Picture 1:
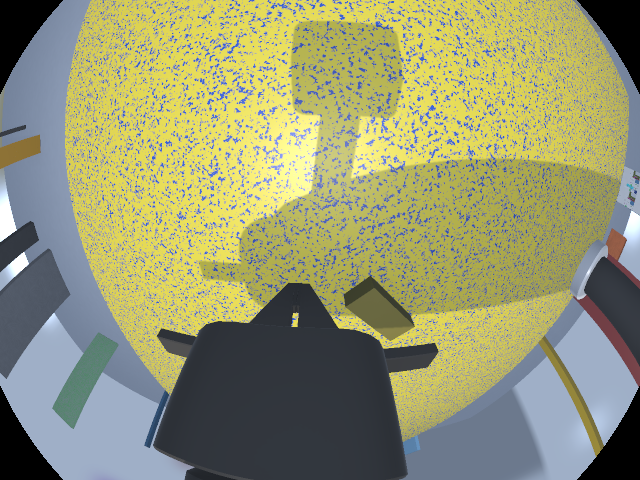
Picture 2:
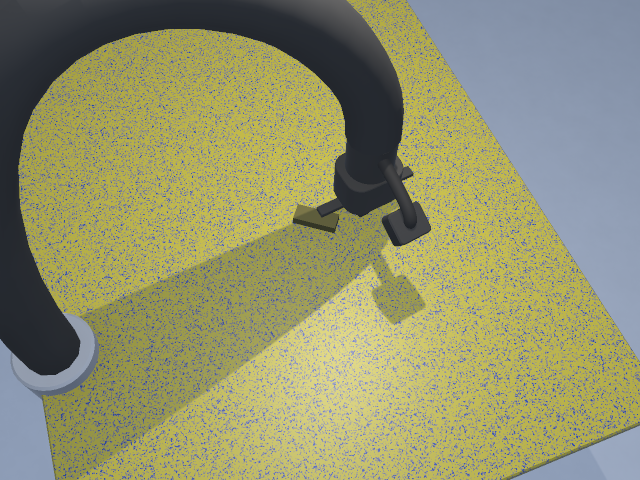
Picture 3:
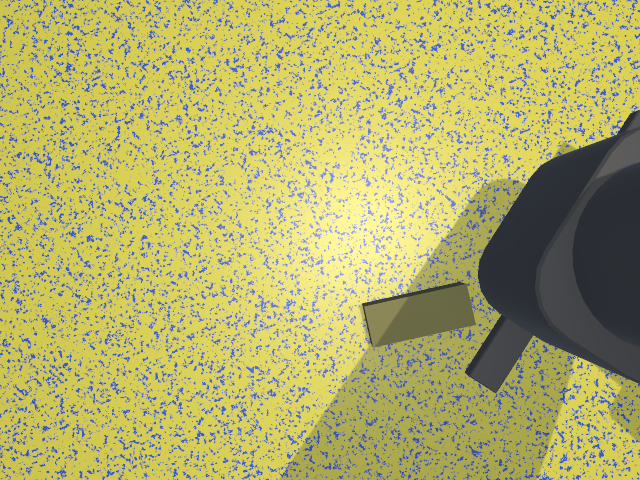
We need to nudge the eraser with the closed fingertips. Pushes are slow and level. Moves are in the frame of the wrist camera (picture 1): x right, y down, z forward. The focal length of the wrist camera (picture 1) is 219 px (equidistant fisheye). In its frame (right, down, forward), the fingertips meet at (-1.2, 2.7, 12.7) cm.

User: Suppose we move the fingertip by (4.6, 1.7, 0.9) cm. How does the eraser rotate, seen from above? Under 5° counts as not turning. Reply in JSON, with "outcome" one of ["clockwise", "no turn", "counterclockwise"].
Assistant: {"outcome": "no turn"}

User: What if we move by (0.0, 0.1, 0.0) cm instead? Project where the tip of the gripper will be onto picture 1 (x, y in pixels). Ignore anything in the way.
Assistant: (299, 288)
